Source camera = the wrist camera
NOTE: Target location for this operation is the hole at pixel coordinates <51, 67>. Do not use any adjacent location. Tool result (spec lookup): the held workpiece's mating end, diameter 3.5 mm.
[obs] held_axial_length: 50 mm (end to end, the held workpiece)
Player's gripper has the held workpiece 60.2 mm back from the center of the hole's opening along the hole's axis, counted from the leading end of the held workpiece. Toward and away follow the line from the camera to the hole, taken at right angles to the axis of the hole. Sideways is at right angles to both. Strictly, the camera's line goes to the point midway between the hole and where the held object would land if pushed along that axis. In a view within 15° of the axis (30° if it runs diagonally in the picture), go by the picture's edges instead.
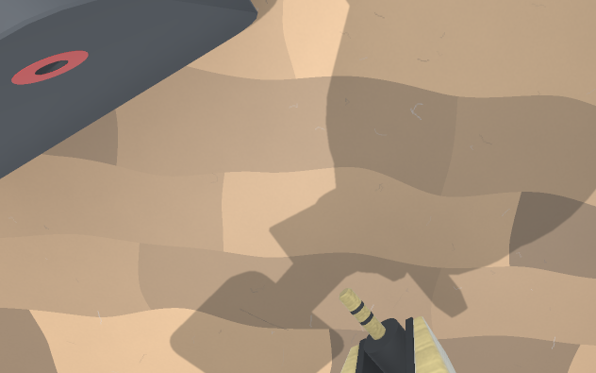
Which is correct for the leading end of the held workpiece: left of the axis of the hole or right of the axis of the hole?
right
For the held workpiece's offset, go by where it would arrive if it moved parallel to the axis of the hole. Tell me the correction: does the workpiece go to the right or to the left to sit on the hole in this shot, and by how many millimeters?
To the left, 15.1 millimeters
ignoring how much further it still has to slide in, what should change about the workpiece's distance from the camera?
make it closer
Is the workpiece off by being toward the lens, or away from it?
Away from the lens, 9.4 mm.
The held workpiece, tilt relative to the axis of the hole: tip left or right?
left
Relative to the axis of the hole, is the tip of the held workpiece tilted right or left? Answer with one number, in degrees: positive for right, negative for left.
-4
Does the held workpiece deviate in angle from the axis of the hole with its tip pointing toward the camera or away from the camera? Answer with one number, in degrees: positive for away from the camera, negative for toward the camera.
6
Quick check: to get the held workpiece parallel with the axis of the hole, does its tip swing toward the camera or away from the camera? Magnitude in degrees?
toward, 6°
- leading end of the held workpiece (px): (343, 292)
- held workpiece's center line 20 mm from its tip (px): (395, 352)
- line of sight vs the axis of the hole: 76°
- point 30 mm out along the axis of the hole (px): (191, 235)
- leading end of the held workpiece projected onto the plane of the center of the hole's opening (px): (162, 38)
